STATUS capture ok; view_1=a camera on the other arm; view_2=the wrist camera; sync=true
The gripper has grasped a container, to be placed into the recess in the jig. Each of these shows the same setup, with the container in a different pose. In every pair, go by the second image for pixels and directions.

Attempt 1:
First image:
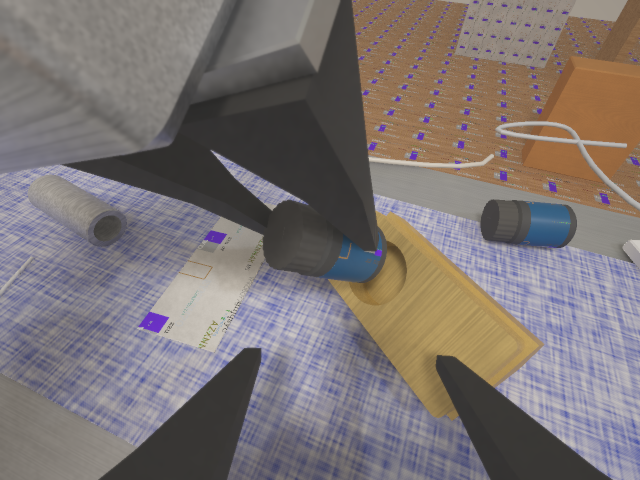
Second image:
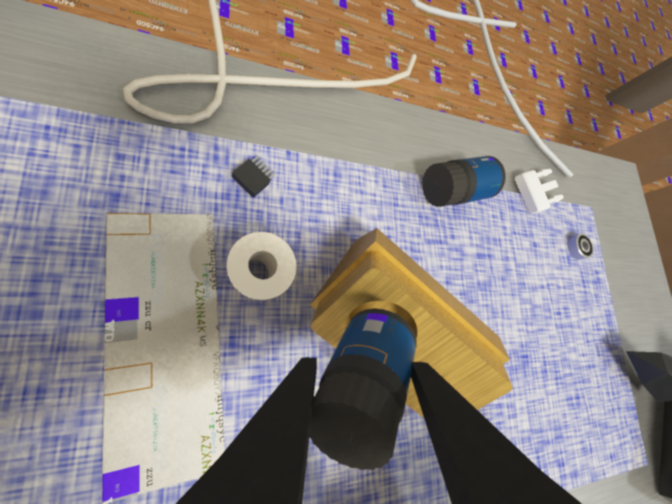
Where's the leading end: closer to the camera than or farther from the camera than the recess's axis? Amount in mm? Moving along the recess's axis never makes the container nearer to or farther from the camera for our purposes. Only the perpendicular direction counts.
closer, 8 mm

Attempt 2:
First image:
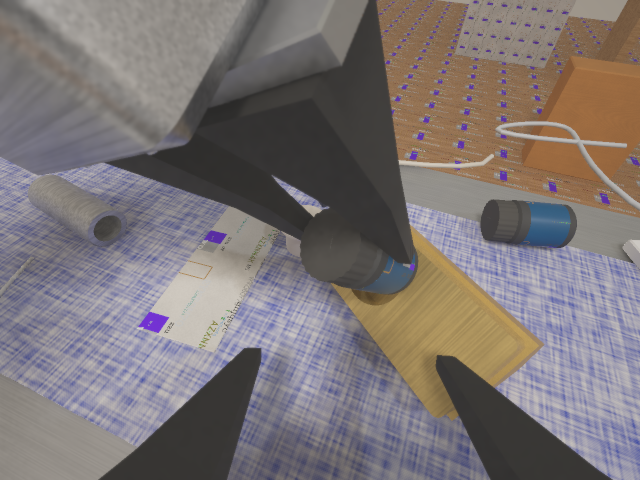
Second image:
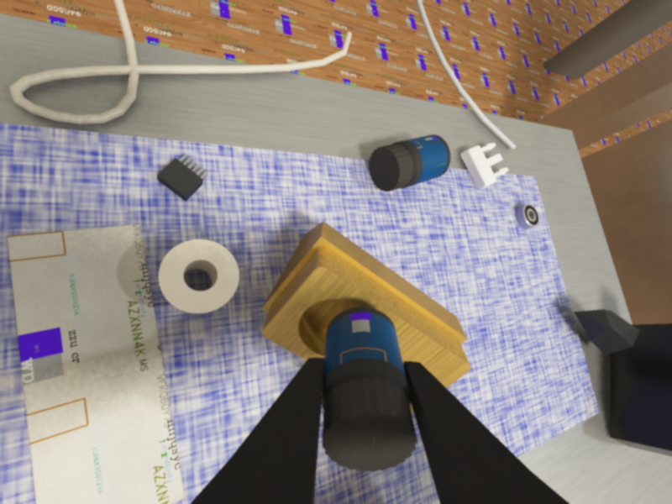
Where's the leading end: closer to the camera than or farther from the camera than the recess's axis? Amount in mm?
closer, 4 mm

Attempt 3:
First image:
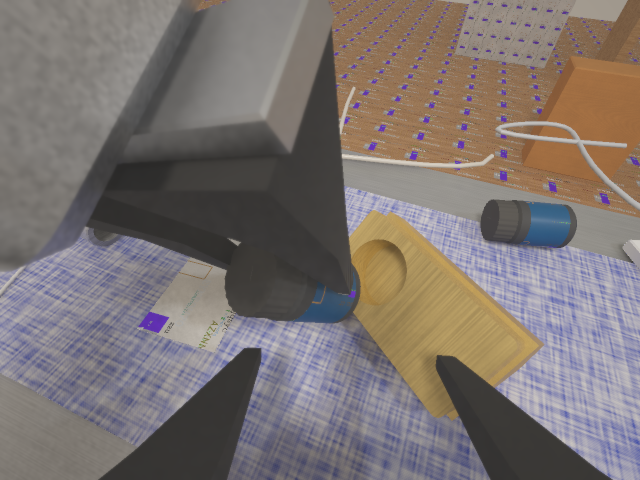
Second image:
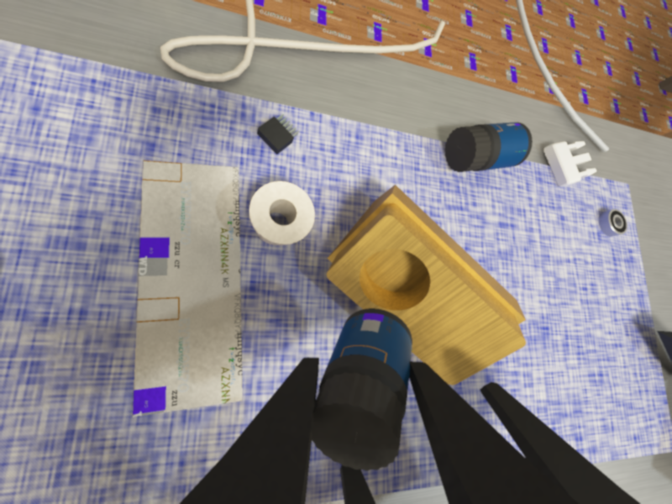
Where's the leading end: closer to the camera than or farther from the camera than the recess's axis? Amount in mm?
farther, 12 mm
